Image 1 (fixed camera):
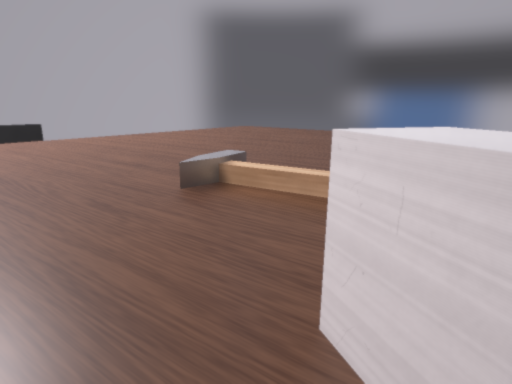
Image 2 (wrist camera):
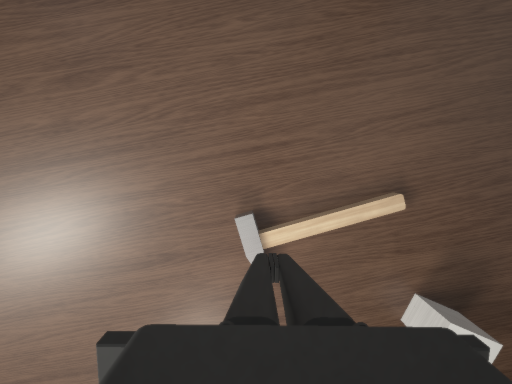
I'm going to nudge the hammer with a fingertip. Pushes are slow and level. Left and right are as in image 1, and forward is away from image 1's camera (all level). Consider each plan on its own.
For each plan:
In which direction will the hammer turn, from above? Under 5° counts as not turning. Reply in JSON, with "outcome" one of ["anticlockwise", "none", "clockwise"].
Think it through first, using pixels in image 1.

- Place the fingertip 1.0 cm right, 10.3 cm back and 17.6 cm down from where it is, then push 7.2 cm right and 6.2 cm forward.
Center of mass: (227, 168)
Path: (276, 182) to (350, 167)
Looking along the push, its line passes 8.5 cm right of the center of mass.
Pushing on the right turns it counterclockwise.
Answer: {"outcome": "anticlockwise"}

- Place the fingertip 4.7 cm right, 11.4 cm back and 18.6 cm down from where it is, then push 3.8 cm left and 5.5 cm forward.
Center of mass: (227, 168)
Path: (328, 199) to (272, 182)
Looking along the push, its line passes 1.6 cm right of the center of mass.
Pushing on the right turns it counterclockwise.
Answer: {"outcome": "anticlockwise"}

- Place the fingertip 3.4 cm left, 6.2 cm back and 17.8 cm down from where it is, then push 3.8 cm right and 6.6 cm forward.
Center of mass: (227, 168)
Path: (222, 174) to (264, 161)
Looking along the push, its line passes 1.6 cm right of the center of mass.
Pushing on the right turns it counterclockwise.
Answer: {"outcome": "anticlockwise"}

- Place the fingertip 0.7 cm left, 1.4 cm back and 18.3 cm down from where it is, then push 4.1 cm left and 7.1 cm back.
Center of mass: (227, 168)
Path: (254, 169) to (202, 185)
Looking along the push, its line passes 1.5 cm left of the center of mass.
Pushing on the left turns it clockwise.
Answer: {"outcome": "clockwise"}

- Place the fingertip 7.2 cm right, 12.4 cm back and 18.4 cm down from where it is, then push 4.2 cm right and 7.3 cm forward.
Center of mass: (227, 168)
Path: (366, 201) to (387, 179)
Looking along the push, its line passes 13.8 cm right of the center of mass.
Pushing on the right turns it counterclockwise.
Answer: {"outcome": "anticlockwise"}
